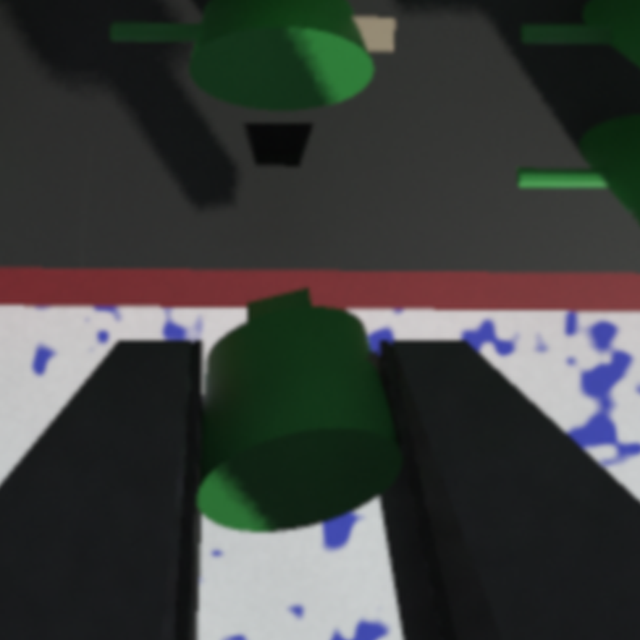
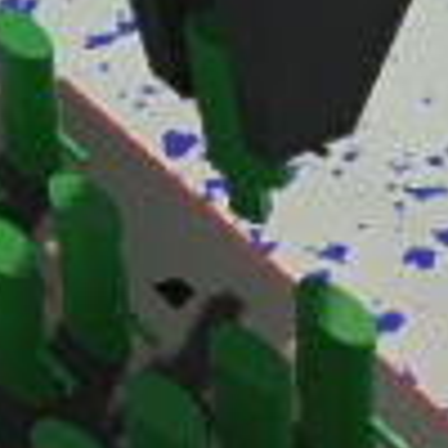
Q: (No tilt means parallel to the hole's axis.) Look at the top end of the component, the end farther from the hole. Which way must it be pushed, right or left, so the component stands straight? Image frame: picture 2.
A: Right
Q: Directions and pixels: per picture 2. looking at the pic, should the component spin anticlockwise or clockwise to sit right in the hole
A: clockwise
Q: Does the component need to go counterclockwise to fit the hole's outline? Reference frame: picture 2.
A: No
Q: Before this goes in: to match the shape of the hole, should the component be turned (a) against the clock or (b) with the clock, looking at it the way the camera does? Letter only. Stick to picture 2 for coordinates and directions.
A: b
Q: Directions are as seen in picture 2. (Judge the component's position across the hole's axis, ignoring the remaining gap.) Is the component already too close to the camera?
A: No
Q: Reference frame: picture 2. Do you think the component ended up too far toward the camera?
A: No
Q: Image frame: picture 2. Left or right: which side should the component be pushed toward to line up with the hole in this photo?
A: left
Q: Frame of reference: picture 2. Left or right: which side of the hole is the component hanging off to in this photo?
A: right
